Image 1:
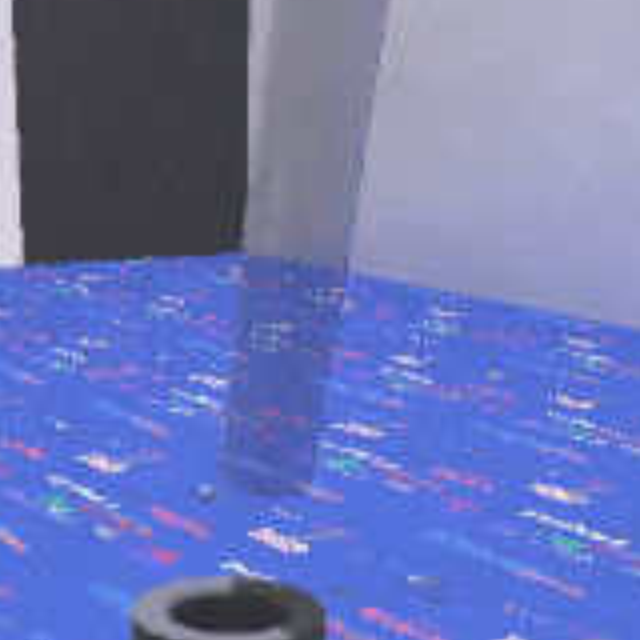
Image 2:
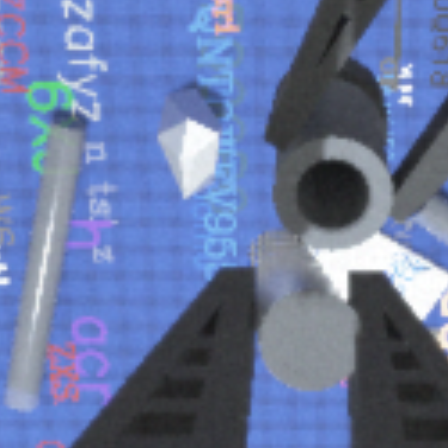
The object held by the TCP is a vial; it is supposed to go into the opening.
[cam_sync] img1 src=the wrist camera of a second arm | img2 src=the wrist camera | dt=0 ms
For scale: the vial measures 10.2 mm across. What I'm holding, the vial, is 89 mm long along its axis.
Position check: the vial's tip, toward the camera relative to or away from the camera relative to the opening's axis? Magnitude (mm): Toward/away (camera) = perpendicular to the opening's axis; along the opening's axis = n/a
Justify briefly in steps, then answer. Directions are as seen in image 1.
Image 1: tip at (265,475), opening at (229,609)
Image 2: tip at (278,259), opening at (332,195)
Let g be the gap along the axis, d the offset away from image 1's camera, and s the offset to the right in image 1
s ≈ 3.4 mm
In image 1 it looks 14.2 mm out along the axis: 0.93 g + 0.36 d = 14.2
In image 2 it looks 9.9 mm out along the axis: 0.31 g + 0.77 d - 0.55 s = 9.9
Solving: g = 11.1 mm, d = 10.8 mm
So: 10.8 mm away
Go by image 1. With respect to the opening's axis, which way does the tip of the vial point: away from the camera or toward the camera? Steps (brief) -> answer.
If it were straight, the vial would be seen about 74° from end-on
It's seen about 59° from end-on
Its tail end leans 74 - 59 = 15° toward the camera, so its tip points away from the camera
So: away
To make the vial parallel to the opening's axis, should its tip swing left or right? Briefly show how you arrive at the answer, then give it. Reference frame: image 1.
Tip at (265,475)
30 mm back along its center line: (302,197)
If it were straight, that would be at (272,175)
The difference has a component of 29.5 px right
At about 10.51 px/mm, that's 29.5 / 10.51 = 2.8 mm
Its tail end leans asin(2.8 / 30) = 5° that way, so its tip points left
So: right
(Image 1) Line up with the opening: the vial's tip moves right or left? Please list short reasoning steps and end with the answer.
Tip at (265,475), opening at (229,609)
Gap along the axis ≈ 11.0 mm
Pushed straight in, it lands at (262,574)
Its miss has a component of 32.6 px right
Scale that way ≈ 9.52 px/mm
Offset = 32.6 / 9.52 = 3.4 mm
So: left
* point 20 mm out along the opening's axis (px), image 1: (232,415)
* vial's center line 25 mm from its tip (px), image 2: (284,275)
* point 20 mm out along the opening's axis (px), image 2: (334,236)
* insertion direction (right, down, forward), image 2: [-0.03, -0.42, 0.91]
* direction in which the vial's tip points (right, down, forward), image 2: [-0.09, -0.16, 0.98]
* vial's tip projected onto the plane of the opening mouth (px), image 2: (279,236)
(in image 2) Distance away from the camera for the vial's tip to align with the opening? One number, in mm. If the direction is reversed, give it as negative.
-7.4
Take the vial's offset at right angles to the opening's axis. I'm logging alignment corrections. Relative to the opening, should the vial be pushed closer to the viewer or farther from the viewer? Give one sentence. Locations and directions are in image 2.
It should be pushed closer to the viewer.
